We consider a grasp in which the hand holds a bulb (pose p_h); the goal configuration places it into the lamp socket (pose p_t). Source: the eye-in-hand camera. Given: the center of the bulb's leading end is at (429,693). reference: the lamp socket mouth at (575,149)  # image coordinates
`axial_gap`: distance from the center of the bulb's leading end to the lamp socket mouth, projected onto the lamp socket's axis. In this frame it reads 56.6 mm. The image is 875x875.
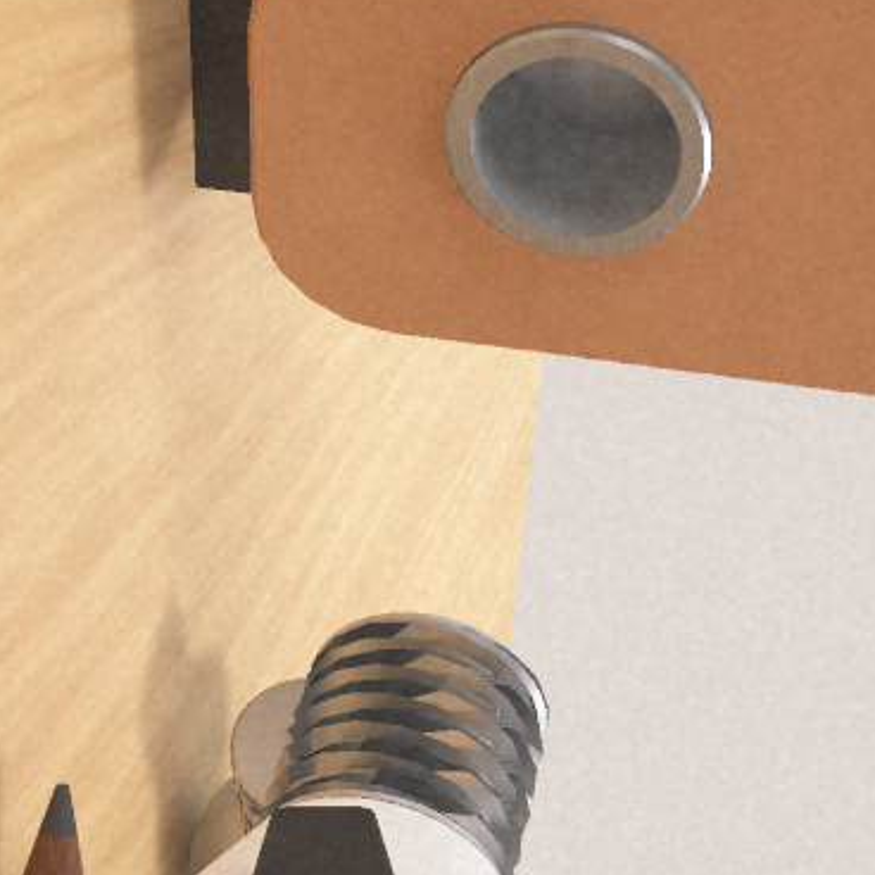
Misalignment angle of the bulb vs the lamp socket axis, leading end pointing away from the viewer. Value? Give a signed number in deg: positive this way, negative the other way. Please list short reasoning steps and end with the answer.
If it were straight, the bulb would be seen about 46° from end-on
It's seen about 48° from end-on
Its tail end leans 48 - 46 = 2° away from the viewer, so its leading end points toward the viewer
=> -2
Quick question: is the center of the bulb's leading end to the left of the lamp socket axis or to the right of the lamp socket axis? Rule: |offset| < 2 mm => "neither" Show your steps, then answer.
Leading end at (429,693), lamp socket at (575,149)
Gap along the axis ≈ 56.6 mm
Pushed straight in, it lands at (572,145)
Its miss has a component of 4.0 px to the left
Scale that way ≈ 13.94 px/mm
Offset = 4.0 / 13.94 = 0.3 mm
=> neither
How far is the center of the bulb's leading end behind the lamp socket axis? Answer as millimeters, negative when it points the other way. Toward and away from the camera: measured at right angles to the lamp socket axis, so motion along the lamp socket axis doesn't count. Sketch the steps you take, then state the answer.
Leading end at (429,693), lamp socket at (575,149)
Gap along the axis ≈ 56.6 mm
Pushed straight in, it lands at (572,145)
Its miss has a component of 3.0 px toward the viewer
Scale that way ≈ 11.7 px/mm
Offset = 3.0 / 11.7 = 0.3 mm
=> -0.3
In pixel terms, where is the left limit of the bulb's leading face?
(314,662)
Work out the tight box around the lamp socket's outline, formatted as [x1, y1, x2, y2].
[470, 57, 681, 237]
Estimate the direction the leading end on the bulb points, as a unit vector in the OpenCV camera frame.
[0.23, -0.66, 0.72]
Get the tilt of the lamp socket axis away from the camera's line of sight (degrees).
34
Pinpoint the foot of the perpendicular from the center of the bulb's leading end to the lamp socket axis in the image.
(434,698)
